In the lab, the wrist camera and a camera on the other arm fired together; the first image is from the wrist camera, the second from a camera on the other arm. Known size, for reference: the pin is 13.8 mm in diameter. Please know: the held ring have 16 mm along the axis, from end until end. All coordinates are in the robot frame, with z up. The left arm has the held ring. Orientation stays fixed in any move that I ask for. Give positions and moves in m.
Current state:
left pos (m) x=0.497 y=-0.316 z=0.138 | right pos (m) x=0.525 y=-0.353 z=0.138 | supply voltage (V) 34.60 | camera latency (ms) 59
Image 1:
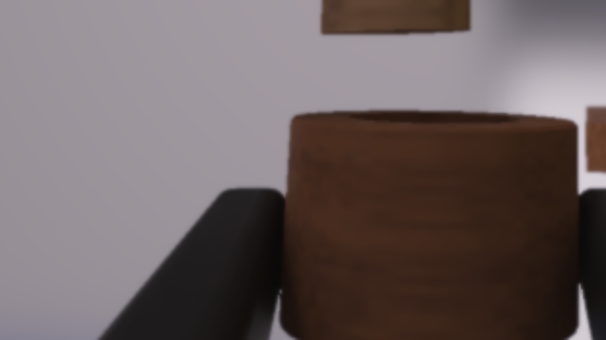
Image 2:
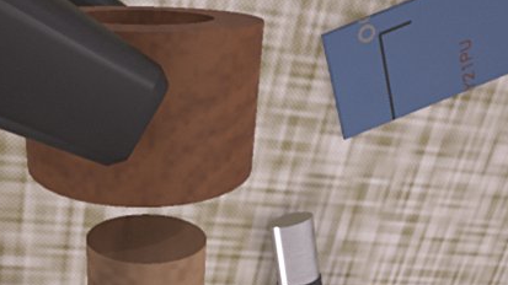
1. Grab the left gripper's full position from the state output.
x=0.497 y=-0.316 z=0.138
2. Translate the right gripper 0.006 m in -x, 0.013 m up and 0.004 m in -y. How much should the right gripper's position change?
x=-0.006 y=-0.004 z=0.013
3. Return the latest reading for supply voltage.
34.60 V
